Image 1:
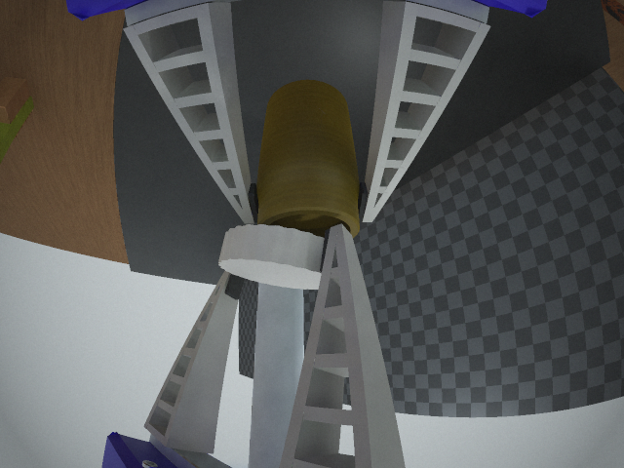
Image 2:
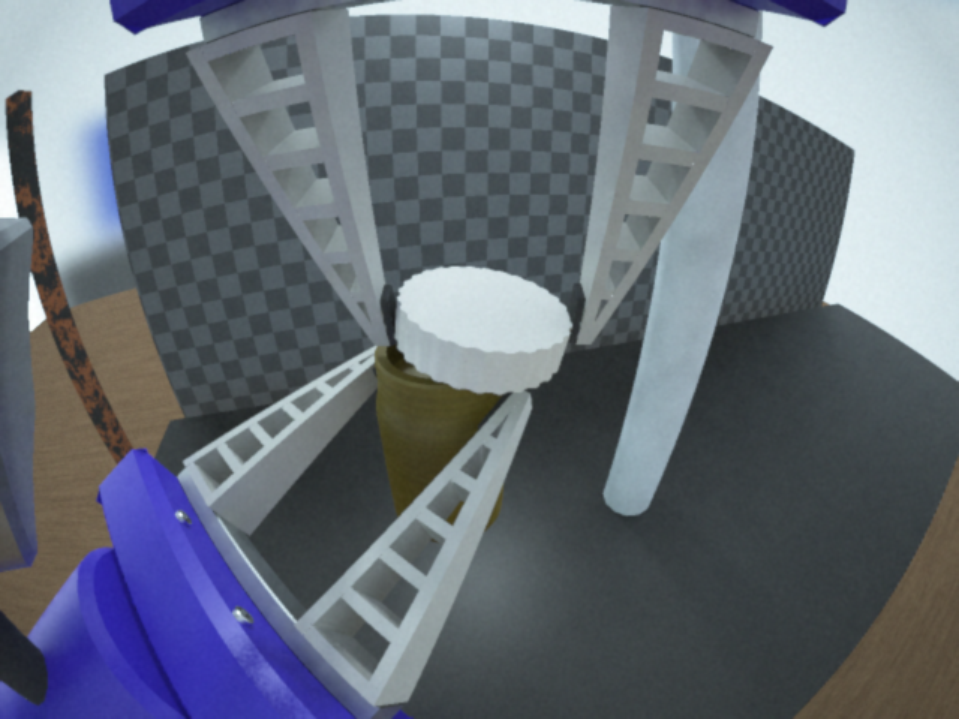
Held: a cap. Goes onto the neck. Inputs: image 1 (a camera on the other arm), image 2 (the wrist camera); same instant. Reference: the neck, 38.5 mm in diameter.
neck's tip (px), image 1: [308, 233]
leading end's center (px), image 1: [283, 248]
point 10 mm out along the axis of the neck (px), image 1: [308, 259]
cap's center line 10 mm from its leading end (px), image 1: [278, 273]
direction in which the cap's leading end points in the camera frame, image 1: [0.13, -0.93, 0.36]
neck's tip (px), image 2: [441, 347]
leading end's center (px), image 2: [479, 339]
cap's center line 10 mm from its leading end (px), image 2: [485, 306]
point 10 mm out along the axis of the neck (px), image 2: [440, 315]
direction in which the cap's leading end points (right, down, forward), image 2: [-0.16, 0.80, 0.57]
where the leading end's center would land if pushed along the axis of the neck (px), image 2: [479, 352]
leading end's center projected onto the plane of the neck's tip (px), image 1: [283, 238]
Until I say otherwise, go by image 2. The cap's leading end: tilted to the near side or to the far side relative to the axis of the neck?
far side
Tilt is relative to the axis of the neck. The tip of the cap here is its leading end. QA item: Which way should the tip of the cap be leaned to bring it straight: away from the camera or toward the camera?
The tip should be leaned 4° toward the camera.
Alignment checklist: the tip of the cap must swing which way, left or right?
right
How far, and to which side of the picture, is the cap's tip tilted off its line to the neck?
8° to the left
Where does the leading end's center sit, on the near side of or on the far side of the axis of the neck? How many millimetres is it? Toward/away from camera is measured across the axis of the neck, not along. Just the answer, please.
2.8 mm to the near side
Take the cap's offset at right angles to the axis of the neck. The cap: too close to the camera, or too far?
Too close
